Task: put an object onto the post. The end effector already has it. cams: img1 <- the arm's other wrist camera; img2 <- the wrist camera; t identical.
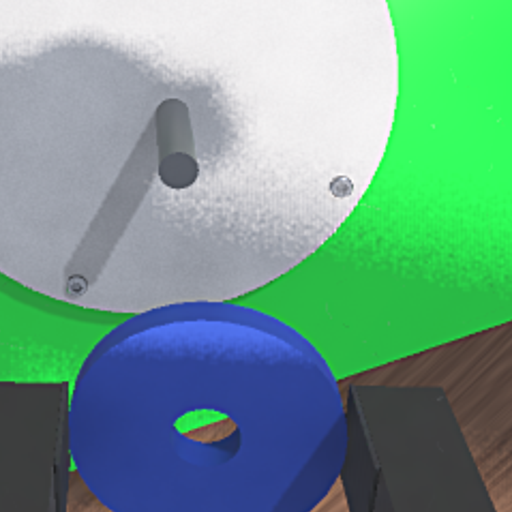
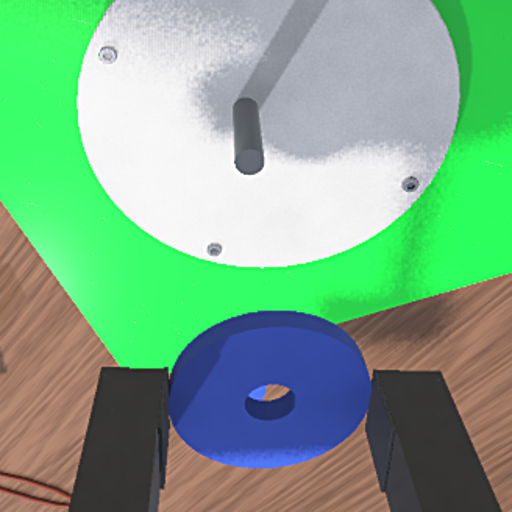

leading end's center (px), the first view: (205, 414)
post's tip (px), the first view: (178, 170)
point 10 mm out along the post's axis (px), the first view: (180, 188)
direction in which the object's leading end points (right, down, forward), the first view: [0.07, -0.33, 0.94]
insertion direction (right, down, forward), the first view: [0.01, -0.31, 0.95]
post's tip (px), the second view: (249, 162)
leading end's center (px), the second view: (267, 383)
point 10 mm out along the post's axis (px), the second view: (250, 179)
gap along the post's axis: 8.7 cm
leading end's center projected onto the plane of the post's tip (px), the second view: (249, 162)
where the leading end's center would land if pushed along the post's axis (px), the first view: (178, 171)
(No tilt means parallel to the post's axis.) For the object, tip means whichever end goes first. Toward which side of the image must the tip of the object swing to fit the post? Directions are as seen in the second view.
Right
